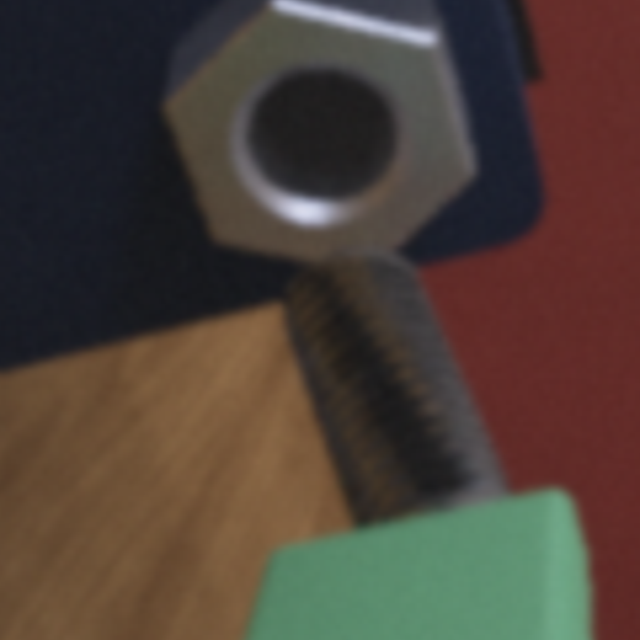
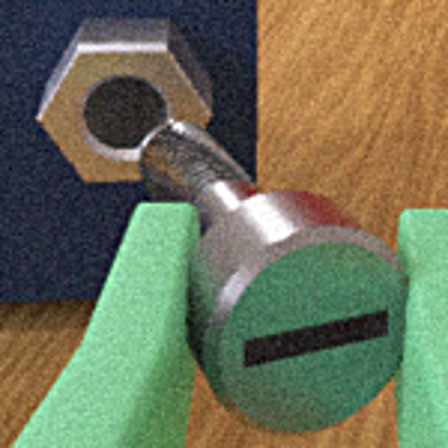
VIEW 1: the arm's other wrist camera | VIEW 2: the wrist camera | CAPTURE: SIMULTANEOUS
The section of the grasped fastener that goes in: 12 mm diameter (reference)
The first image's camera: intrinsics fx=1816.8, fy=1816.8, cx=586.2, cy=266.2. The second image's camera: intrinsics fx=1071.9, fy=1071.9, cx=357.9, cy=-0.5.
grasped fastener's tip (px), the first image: (350, 298)
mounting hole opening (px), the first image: (322, 143)
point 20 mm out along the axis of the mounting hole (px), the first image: (319, 260)
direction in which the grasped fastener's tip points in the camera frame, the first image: [-0.35, -0.65, 0.67]
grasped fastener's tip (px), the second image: (176, 156)
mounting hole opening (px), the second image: (125, 117)
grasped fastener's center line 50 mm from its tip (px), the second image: (290, 302)
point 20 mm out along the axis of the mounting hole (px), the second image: (115, 185)
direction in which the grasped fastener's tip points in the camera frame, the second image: [-0.40, -0.18, 0.90]
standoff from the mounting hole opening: 13 mm
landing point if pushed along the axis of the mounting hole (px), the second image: (177, 116)
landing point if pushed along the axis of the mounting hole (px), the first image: (349, 224)
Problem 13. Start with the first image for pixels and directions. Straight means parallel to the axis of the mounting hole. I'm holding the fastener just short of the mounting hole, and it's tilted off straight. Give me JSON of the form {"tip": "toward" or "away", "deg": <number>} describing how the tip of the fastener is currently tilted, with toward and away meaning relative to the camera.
{"tip": "toward", "deg": 12}
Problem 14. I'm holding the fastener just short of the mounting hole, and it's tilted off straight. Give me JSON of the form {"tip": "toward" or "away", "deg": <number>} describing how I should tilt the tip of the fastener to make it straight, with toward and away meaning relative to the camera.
{"tip": "away", "deg": 12}
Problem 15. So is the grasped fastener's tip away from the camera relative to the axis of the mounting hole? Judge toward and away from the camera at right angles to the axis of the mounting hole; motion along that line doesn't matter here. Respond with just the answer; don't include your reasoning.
yes
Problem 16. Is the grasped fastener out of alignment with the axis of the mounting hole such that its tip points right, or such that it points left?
left
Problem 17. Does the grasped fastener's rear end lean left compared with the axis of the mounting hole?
no
